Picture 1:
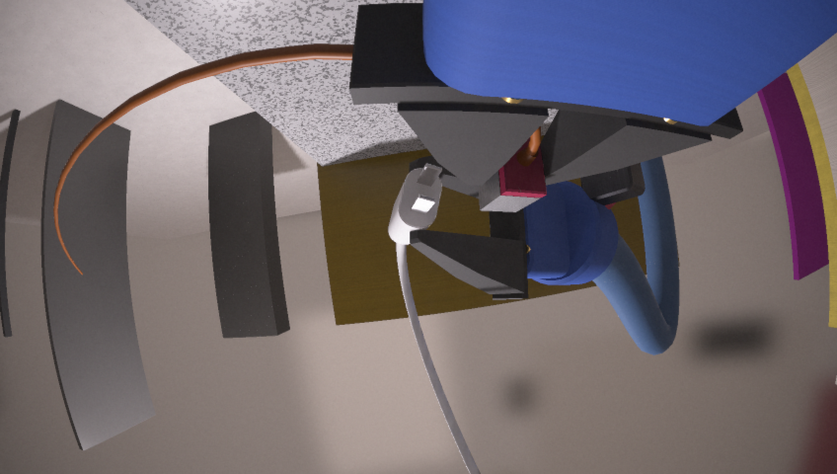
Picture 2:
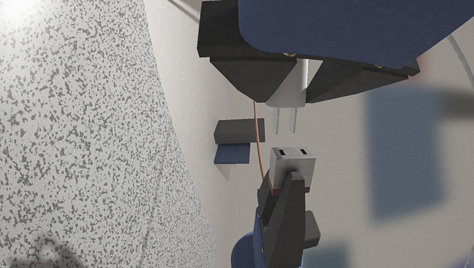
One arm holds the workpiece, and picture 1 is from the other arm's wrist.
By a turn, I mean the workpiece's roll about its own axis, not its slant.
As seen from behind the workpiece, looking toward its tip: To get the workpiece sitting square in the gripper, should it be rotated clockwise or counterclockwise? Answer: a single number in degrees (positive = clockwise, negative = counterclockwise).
+13

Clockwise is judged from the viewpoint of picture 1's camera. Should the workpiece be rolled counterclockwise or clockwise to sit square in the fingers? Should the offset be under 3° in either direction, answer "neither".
counterclockwise

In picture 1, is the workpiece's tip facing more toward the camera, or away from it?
toward
